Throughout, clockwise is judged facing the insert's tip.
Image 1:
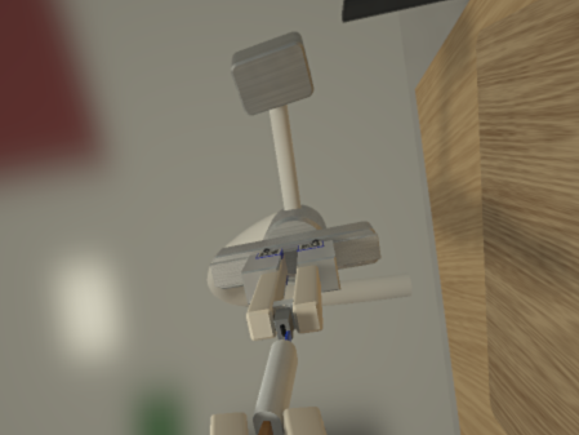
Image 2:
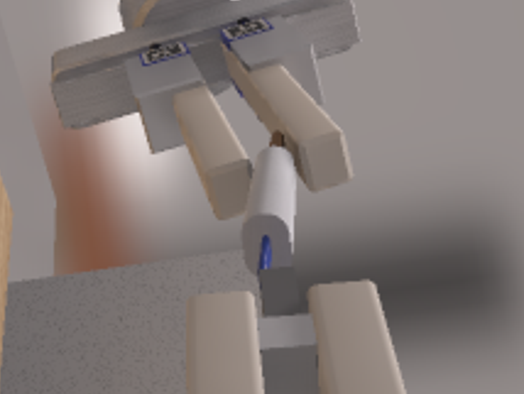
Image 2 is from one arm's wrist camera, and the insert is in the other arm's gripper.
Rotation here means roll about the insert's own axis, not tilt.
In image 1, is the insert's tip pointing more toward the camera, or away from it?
away
